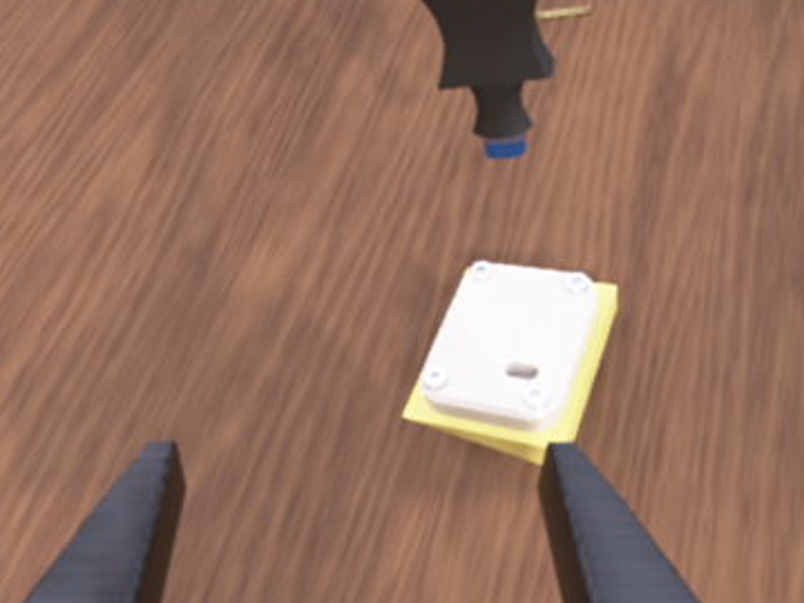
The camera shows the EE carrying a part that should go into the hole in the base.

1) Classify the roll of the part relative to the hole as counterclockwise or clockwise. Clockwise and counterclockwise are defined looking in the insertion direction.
counterclockwise

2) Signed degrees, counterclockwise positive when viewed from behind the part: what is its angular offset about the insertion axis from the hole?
+11.9

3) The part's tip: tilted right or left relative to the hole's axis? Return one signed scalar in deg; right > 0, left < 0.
-0.4

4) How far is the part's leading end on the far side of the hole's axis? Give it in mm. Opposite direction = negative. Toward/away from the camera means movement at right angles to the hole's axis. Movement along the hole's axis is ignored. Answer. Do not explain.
10

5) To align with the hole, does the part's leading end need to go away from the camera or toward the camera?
toward

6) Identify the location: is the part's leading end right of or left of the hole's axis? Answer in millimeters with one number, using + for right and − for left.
4

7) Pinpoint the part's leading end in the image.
(505, 152)

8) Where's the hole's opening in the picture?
(521, 371)

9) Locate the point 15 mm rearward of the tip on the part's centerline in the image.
(496, 86)

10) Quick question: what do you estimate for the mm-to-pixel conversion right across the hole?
4.1

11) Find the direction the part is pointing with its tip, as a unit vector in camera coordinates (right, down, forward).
[0.26, 0.54, 0.80]

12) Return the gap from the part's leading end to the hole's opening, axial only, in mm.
60 mm

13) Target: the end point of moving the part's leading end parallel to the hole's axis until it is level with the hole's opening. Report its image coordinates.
(533, 338)

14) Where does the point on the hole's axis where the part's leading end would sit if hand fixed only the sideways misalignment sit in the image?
(489, 189)
